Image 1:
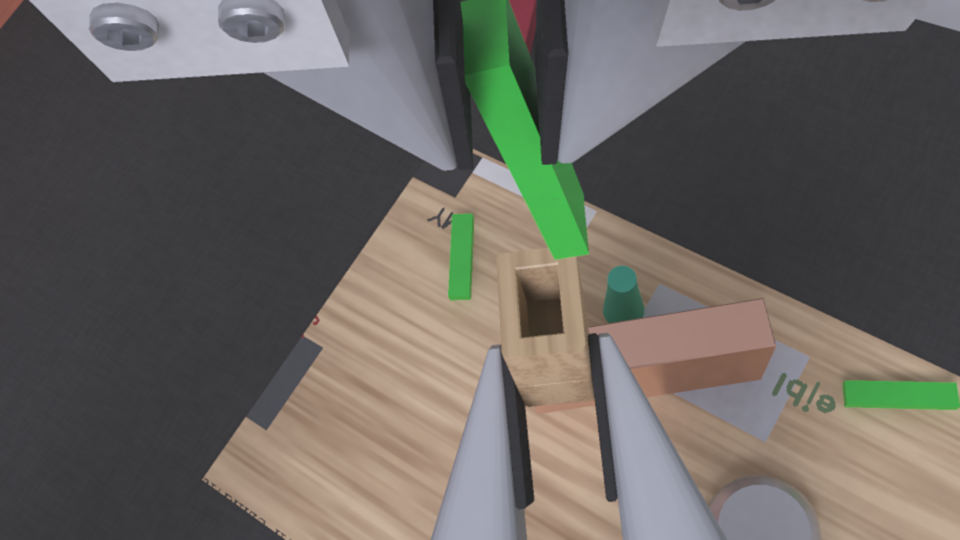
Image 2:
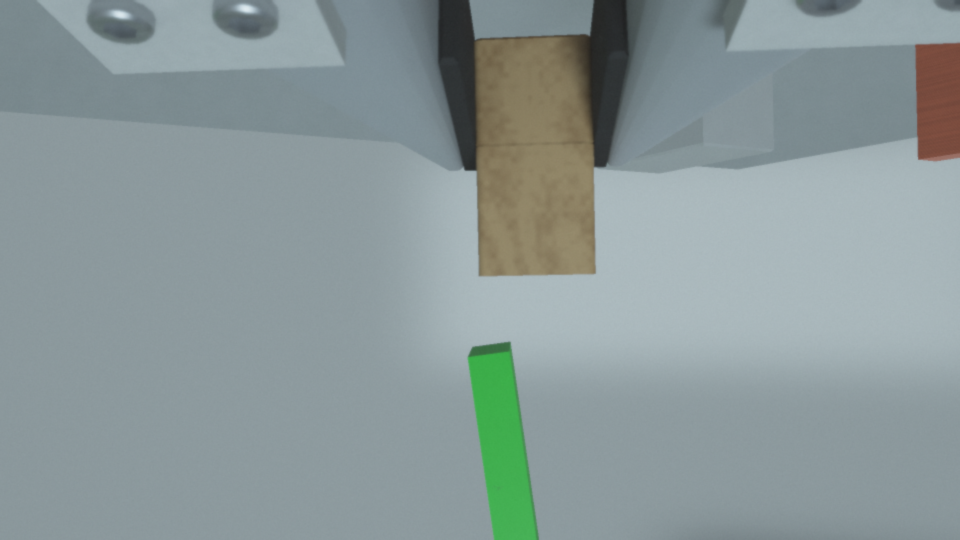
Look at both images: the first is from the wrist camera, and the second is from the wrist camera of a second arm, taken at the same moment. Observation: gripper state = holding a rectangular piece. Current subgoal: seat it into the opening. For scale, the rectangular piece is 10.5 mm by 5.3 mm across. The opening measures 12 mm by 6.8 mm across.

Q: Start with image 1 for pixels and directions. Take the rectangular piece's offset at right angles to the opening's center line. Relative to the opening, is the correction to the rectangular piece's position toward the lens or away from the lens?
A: Toward the lens
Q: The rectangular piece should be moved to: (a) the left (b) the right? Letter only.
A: a
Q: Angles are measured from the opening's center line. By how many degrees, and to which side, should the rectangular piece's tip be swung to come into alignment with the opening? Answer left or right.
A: 7 degrees, left
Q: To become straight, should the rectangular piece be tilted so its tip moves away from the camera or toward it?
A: It should be tilted so its tip moves away from the camera.
